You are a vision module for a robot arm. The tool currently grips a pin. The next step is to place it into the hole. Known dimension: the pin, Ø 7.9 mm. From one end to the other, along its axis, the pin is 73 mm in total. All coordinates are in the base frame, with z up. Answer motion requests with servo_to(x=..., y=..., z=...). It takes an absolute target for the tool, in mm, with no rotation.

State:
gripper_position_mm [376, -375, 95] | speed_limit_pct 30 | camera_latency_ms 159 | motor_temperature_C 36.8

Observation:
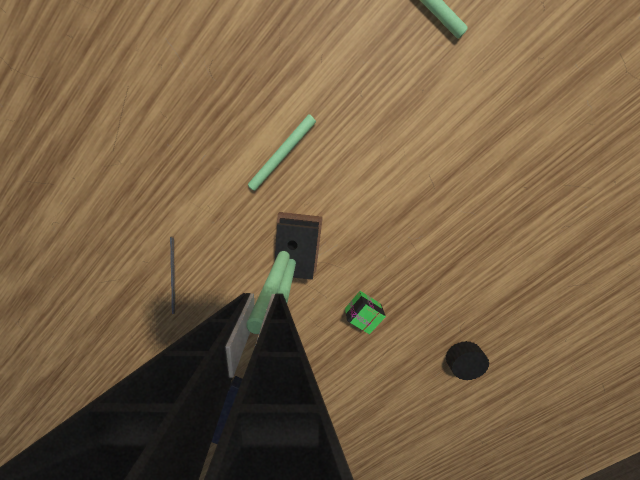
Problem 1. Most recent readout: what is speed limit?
30%
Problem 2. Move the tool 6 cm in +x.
servo_to(x=436, y=-375, z=95)
